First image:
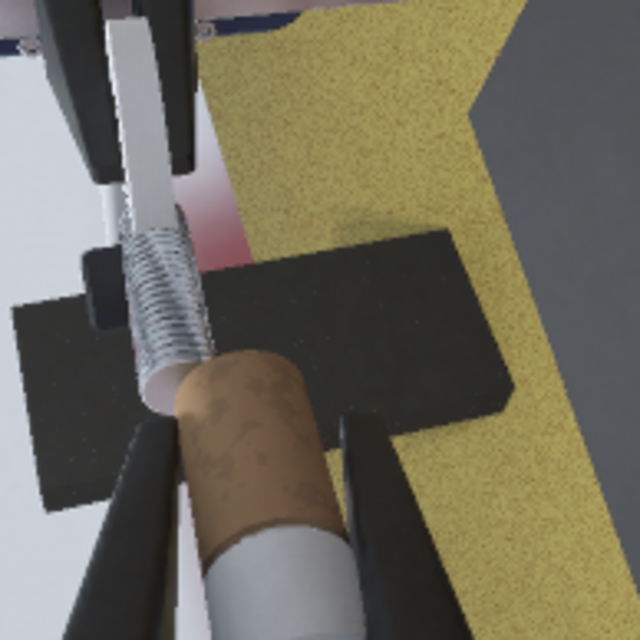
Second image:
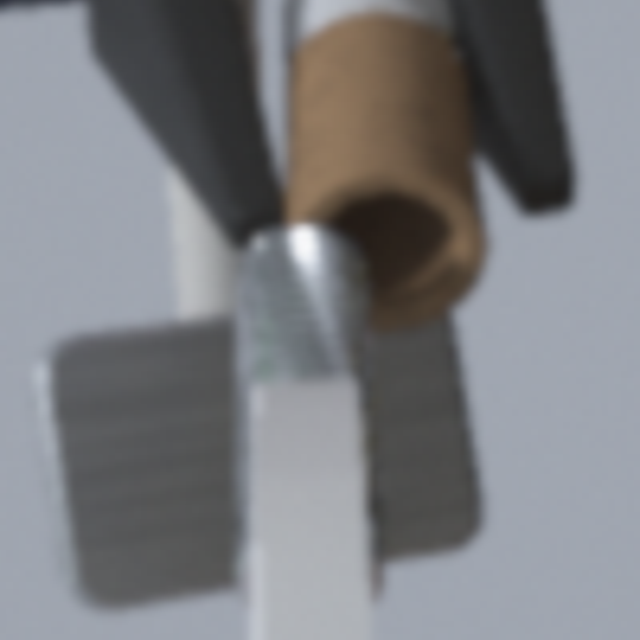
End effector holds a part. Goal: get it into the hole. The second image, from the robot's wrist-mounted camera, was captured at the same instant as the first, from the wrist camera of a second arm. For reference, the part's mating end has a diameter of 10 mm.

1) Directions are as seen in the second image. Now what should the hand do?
Shift the part 6.8 mm to the right. Then push it straight in.

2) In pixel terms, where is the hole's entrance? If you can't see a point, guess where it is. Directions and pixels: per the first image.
(239, 395)

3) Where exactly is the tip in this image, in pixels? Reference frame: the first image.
(181, 389)

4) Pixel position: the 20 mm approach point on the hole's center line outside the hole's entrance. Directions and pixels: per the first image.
(215, 287)

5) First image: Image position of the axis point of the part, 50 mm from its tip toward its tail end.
(141, 157)

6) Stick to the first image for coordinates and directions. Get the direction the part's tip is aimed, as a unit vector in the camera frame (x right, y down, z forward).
[0.20, 0.62, -0.75]

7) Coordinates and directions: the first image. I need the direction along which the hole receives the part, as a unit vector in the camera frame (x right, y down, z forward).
[0.20, 0.62, -0.75]

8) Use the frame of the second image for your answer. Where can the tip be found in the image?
(302, 275)

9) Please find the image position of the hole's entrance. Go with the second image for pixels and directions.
(388, 255)

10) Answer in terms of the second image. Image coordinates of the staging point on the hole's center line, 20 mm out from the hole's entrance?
(402, 421)

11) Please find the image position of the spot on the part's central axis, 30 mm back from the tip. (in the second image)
(309, 545)

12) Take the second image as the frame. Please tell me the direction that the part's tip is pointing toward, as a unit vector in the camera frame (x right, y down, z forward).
[-0.05, -0.61, 0.79]

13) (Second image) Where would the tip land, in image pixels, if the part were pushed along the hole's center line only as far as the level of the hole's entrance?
(301, 255)

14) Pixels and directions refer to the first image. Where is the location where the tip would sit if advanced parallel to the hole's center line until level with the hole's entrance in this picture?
(183, 405)
